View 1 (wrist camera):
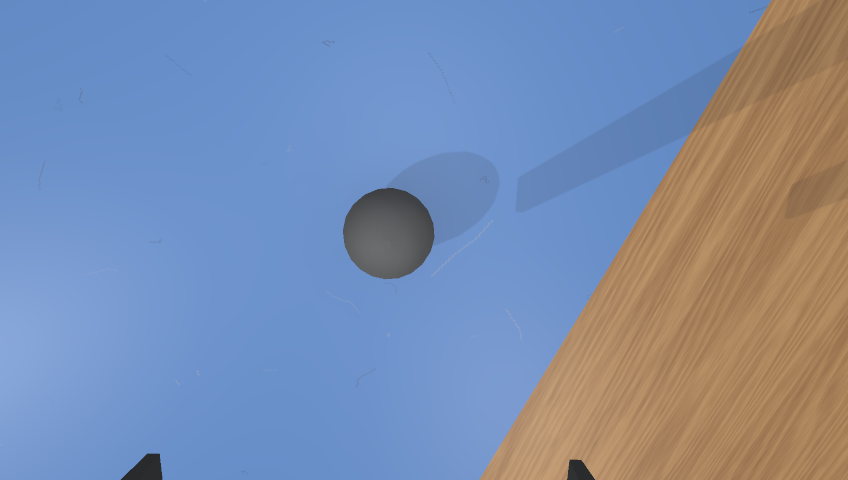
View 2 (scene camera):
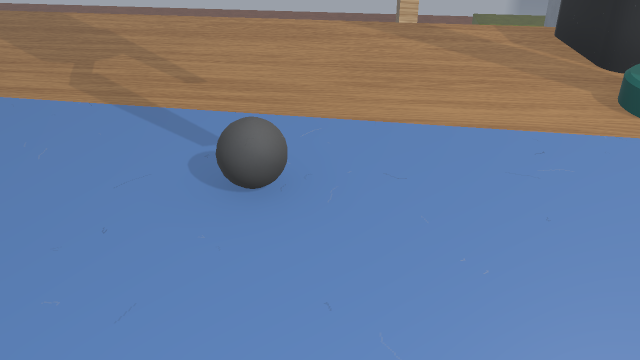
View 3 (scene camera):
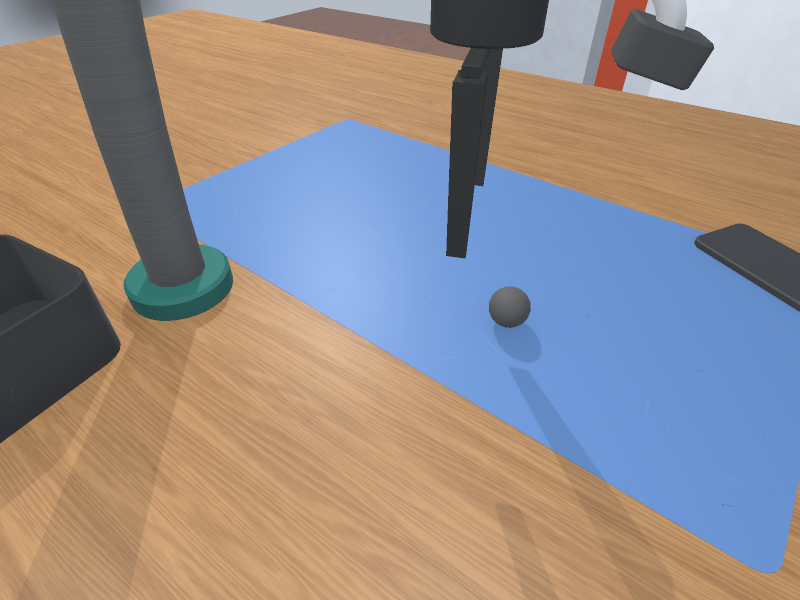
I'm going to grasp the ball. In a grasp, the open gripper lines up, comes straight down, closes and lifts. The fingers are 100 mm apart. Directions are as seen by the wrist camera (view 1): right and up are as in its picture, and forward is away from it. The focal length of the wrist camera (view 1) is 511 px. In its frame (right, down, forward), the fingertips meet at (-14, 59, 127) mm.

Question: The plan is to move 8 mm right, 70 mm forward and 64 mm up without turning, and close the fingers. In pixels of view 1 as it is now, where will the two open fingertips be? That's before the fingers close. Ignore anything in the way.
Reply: (277, 225) and (537, 231)

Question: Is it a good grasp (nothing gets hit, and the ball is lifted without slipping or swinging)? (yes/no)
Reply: yes

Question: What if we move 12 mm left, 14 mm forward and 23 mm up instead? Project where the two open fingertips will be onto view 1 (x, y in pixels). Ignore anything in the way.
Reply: (144, 367) and (508, 373)
